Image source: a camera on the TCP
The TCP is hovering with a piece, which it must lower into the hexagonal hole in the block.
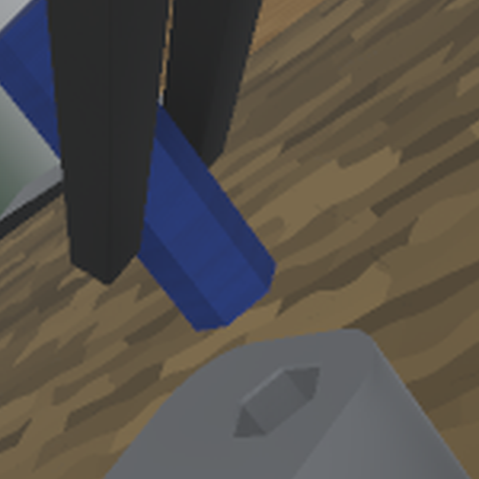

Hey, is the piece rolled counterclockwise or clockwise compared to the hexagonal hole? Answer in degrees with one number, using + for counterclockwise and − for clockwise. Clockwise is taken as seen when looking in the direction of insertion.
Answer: 0.0

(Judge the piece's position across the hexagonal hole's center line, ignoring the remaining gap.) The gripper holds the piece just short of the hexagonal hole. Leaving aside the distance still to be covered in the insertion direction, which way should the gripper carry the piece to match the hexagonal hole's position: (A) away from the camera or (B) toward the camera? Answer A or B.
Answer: A

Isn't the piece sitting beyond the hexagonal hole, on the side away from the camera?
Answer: No
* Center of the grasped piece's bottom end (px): [236, 298]
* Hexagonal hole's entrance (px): [274, 399]
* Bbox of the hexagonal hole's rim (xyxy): [232, 364, 317, 434]
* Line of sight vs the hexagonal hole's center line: 64.4°

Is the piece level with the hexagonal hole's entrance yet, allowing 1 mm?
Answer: No
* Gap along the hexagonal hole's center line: 14.2 mm
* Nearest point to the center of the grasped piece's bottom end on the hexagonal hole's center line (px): [205, 311]
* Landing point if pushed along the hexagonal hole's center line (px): [305, 389]
